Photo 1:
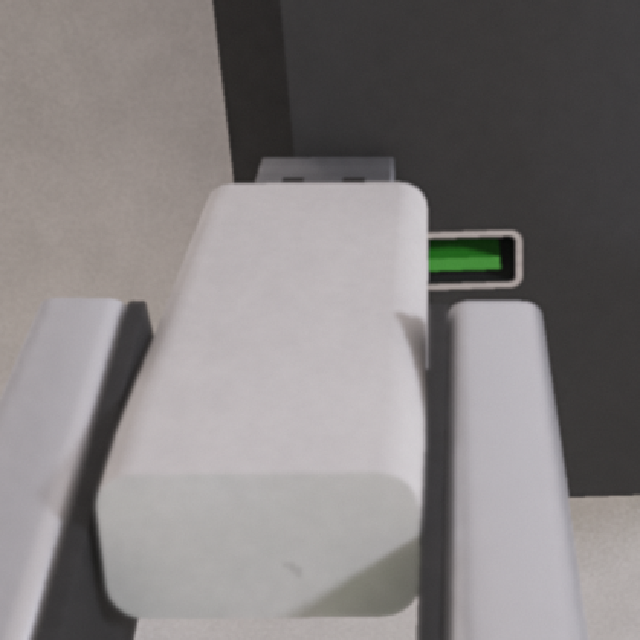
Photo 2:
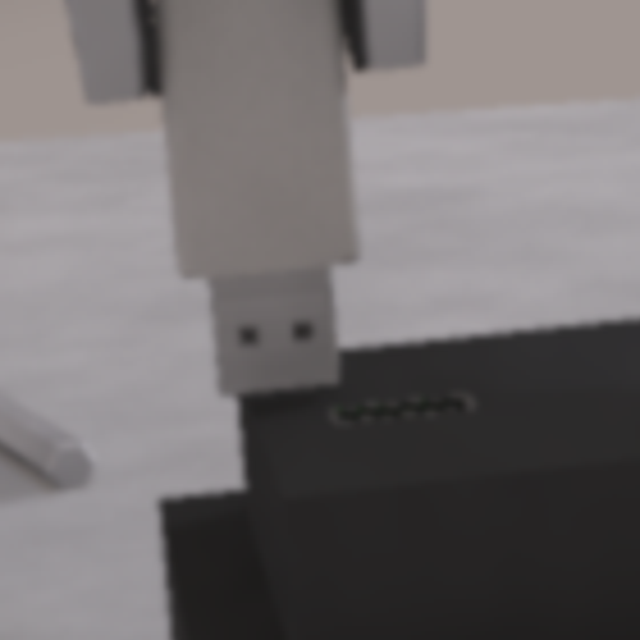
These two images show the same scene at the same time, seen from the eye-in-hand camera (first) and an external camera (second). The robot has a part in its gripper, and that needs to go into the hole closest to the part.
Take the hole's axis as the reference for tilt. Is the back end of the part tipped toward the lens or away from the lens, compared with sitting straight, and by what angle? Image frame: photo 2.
Away from the lens, 4°
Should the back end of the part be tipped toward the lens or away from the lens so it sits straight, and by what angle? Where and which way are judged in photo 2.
Toward the lens, 4°
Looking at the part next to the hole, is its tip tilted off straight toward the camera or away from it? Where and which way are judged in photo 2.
Its tip is tilted off toward the camera.
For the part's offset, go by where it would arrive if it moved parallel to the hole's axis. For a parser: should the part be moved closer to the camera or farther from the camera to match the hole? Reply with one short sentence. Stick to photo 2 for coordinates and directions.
It should be moved closer to the camera.
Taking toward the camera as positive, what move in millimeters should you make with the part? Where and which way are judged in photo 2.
8.9 mm
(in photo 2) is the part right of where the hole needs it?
no
